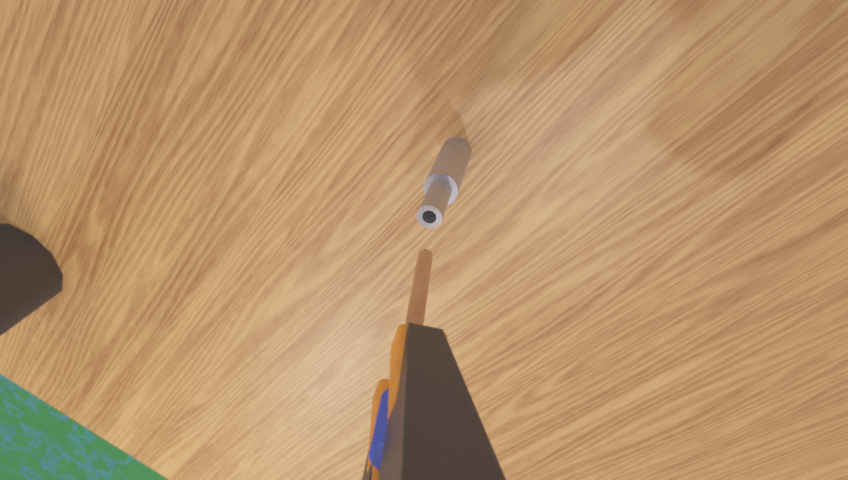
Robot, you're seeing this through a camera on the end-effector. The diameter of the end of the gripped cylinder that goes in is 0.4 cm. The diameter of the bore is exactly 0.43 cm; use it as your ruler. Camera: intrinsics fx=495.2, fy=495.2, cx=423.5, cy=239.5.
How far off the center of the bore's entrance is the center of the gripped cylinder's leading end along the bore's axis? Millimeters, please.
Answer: 18.6 mm
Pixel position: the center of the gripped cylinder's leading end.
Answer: (425, 255)
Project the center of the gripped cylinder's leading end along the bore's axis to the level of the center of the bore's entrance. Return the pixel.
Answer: (437, 222)
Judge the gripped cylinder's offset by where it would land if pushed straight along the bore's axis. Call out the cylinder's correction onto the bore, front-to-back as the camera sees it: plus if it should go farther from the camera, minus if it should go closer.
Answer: -0.7 mm
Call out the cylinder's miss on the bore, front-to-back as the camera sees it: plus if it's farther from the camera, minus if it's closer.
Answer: +0.7 mm
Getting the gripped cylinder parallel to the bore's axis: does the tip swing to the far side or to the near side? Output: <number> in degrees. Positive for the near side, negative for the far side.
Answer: 5
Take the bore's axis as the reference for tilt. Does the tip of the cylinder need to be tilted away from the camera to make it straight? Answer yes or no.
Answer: no
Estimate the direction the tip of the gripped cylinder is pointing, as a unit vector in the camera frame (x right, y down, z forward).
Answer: [0.08, -0.47, 0.88]
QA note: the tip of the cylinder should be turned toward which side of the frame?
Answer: Right
